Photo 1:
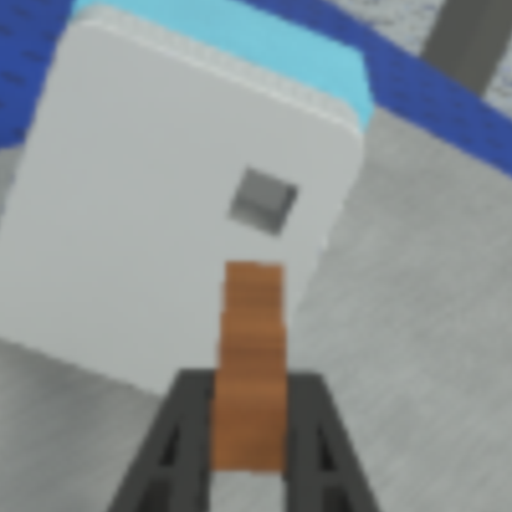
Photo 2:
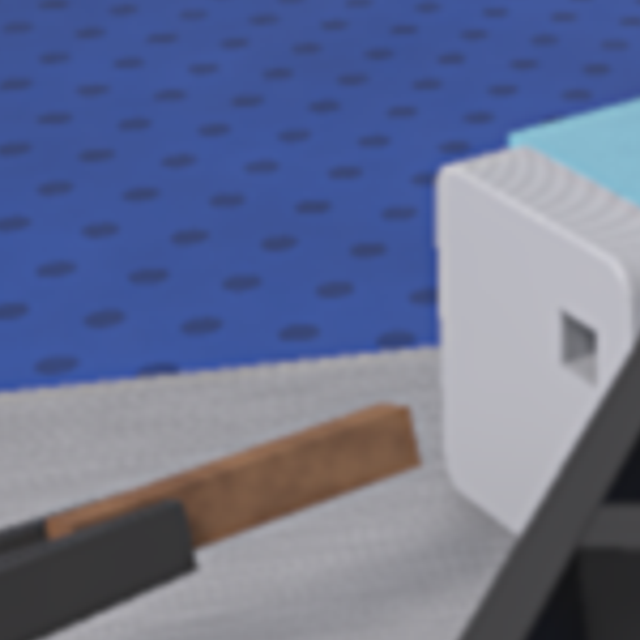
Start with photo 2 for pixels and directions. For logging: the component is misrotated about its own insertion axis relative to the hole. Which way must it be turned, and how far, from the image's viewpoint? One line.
clockwise 20 degrees

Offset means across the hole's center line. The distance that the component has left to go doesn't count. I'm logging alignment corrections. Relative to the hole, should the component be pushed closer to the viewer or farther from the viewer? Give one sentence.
It should be pushed closer to the viewer.

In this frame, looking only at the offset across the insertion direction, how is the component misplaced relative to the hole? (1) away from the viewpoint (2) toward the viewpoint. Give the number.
1

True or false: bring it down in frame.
False

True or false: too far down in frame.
True
